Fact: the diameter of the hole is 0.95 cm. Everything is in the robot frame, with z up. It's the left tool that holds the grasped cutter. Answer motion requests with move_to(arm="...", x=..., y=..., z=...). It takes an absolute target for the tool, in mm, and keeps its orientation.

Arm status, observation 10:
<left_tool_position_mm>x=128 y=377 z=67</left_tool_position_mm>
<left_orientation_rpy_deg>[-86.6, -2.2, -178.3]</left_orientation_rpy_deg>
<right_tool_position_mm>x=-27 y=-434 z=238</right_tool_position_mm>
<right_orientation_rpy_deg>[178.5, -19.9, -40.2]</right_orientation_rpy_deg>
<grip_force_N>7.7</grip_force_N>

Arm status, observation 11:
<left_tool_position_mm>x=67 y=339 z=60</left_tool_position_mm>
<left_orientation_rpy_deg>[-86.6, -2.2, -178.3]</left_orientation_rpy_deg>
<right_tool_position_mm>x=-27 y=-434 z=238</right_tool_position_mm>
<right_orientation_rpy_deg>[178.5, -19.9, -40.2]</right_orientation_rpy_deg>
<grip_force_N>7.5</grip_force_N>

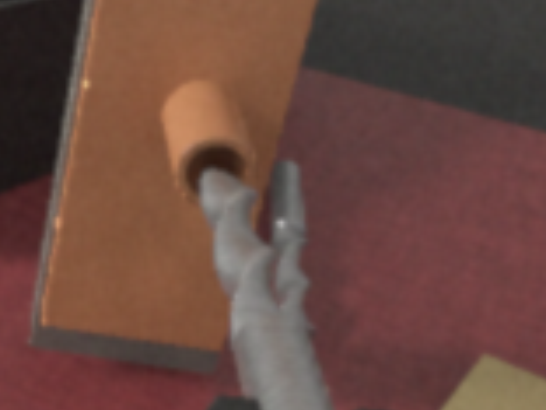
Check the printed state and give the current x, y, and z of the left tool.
x=67 y=339 z=60
